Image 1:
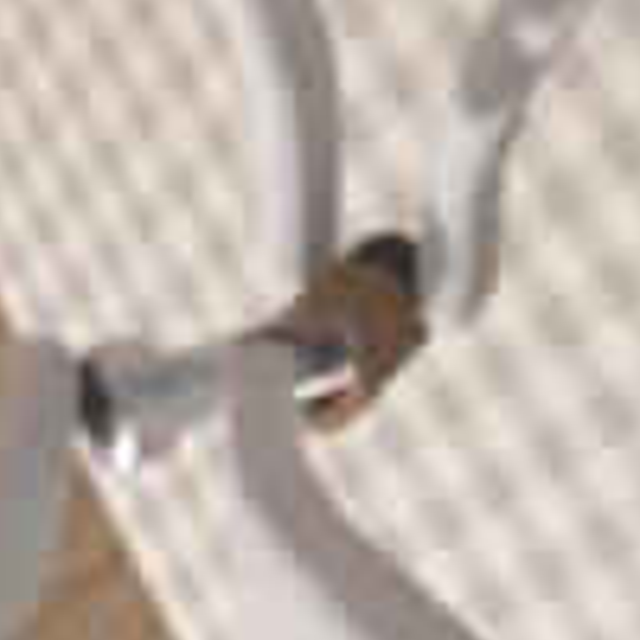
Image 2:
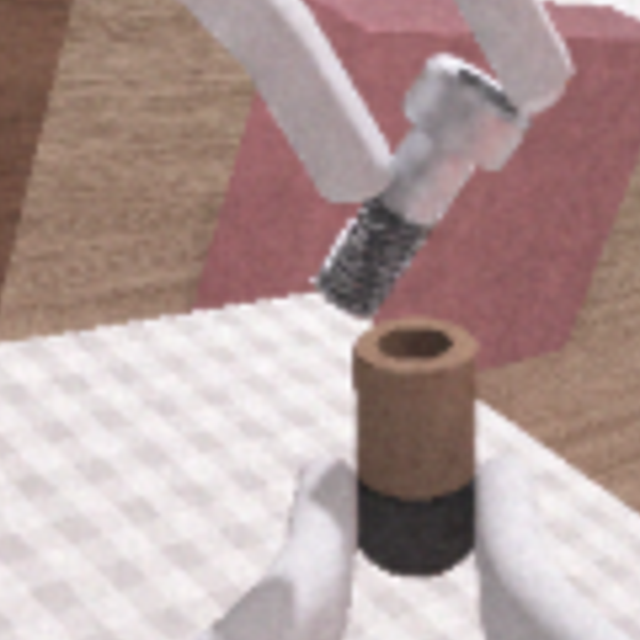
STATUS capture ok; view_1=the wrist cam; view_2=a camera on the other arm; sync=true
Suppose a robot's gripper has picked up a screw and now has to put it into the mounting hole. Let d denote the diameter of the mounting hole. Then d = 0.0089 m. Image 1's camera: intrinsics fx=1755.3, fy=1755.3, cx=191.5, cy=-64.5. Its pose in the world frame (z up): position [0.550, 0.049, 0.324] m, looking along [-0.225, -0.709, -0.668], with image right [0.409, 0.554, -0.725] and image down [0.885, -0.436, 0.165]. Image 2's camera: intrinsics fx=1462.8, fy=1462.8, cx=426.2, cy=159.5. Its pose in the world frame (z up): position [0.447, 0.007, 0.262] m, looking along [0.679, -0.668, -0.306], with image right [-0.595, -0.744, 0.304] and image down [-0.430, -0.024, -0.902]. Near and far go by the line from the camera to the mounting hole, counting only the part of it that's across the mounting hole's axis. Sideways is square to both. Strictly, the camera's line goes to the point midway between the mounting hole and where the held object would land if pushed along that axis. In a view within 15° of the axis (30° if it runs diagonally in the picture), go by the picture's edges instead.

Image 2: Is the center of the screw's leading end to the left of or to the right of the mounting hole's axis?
Left
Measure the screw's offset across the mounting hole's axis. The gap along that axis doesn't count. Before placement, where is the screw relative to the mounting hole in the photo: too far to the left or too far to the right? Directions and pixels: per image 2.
It's too far to the left.
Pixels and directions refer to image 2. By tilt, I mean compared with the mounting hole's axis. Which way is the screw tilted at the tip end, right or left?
Left
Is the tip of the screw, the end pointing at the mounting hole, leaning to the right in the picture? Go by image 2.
No
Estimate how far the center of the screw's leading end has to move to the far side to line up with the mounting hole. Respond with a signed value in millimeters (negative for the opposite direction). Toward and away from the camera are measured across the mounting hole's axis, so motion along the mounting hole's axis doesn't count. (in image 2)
10
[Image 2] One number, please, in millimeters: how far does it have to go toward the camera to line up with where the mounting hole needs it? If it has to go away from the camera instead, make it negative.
-10 mm
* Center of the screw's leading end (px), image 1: (336, 347)
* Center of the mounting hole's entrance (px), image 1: (308, 375)
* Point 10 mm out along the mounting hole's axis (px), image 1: (269, 414)
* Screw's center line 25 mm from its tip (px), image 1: (122, 404)
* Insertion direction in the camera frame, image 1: [0.48, -0.21, 0.85]
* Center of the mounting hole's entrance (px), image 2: (414, 343)
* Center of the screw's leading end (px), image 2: (342, 299)
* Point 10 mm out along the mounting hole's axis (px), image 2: (413, 264)
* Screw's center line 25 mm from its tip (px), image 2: (468, 109)
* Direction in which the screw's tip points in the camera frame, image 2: [-0.53, 0.80, 0.26]
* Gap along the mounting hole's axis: 11 mm
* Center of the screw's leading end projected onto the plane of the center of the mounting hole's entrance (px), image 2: (345, 387)
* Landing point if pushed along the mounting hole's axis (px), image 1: (375, 307)
